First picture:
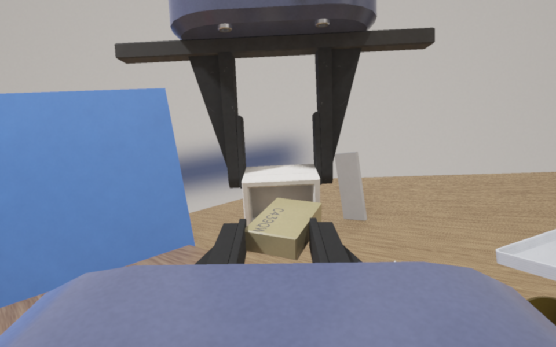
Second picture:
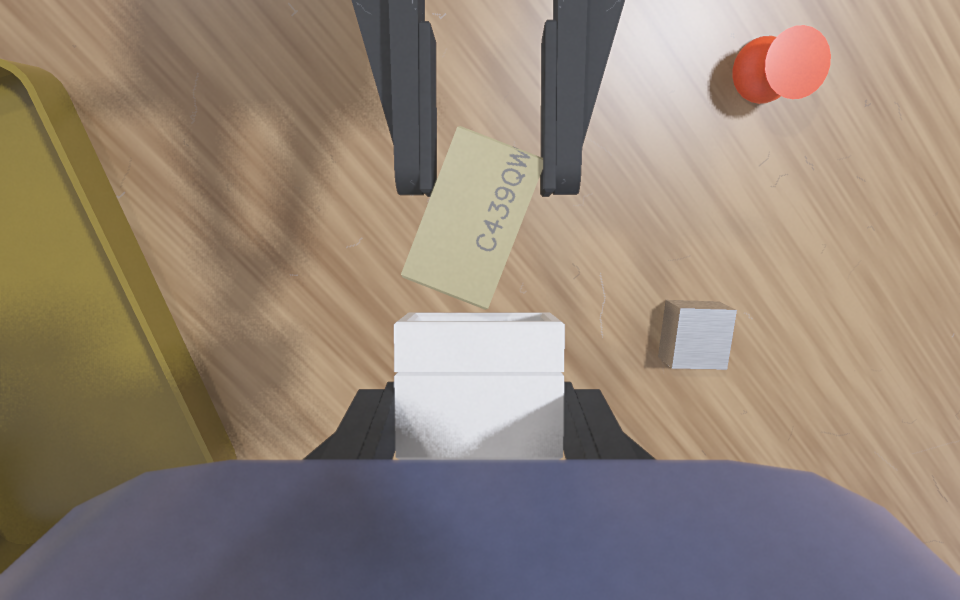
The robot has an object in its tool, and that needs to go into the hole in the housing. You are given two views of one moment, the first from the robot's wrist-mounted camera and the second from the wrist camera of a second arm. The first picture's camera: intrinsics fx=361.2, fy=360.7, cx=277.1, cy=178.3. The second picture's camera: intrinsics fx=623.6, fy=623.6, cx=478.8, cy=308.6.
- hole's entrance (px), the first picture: (281, 205)
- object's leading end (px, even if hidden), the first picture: (299, 209)
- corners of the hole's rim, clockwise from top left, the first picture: (248, 188), (313, 185), (314, 221), (251, 224)
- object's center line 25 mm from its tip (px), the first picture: (273, 239)
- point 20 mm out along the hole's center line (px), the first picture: (282, 226)
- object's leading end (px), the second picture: (445, 293)
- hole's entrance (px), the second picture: (479, 316)
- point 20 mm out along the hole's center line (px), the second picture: (479, 206)
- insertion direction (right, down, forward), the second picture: [0.00, 1.00, 0.08]
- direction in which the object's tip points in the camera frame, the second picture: [-0.36, 0.93, 0.05]
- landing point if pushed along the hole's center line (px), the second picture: (445, 316)
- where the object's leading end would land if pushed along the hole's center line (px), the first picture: (298, 205)
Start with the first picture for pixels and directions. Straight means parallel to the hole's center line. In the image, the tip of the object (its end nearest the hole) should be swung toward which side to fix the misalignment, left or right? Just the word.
left
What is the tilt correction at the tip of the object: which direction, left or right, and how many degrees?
Left, 21°
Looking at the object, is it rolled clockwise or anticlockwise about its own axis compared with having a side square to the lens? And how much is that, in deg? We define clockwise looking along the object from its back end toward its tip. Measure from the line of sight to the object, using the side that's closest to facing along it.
anticlockwise, 36°
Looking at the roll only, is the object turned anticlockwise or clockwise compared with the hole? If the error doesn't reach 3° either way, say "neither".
neither
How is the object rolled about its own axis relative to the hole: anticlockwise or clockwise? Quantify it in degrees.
clockwise, 2°
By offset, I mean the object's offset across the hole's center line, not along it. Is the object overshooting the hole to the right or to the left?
right
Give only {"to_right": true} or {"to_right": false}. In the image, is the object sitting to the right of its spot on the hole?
{"to_right": true}
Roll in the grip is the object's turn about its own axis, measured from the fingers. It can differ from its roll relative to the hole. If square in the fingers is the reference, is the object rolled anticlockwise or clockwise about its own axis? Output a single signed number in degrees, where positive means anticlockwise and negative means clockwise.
0
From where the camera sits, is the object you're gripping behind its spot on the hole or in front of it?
Behind
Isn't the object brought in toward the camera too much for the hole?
No
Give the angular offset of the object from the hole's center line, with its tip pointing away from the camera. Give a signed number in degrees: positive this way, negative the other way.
0
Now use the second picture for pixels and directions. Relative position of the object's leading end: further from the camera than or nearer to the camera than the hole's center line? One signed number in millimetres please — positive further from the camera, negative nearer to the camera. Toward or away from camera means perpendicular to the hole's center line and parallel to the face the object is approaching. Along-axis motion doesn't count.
0.5
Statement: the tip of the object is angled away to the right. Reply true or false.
false
